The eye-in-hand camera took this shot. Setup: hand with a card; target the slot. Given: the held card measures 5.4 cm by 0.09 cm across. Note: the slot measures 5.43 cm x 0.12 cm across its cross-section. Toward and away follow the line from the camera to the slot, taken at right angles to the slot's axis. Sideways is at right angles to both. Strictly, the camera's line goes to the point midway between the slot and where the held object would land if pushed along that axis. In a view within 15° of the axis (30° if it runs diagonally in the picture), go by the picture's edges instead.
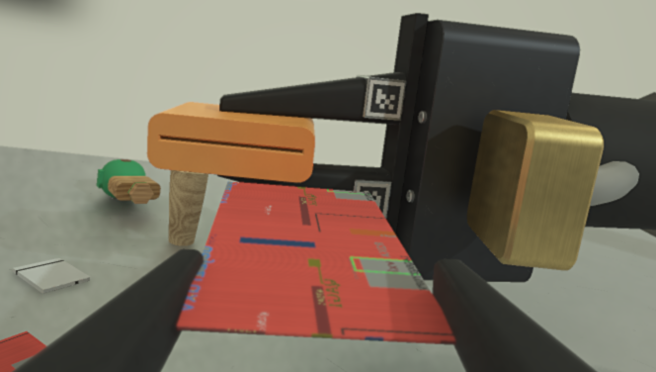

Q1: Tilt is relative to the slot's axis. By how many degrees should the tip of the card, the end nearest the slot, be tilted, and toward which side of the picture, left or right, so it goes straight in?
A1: 4° to the right
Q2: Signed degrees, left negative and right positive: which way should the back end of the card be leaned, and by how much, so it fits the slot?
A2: -4°
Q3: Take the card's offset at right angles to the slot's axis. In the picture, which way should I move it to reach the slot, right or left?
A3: left
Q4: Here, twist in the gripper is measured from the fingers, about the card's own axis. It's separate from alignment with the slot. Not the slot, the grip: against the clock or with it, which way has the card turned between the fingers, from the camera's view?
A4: with
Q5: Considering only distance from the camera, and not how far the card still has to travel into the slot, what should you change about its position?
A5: Move it closer to the camera
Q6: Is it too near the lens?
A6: No
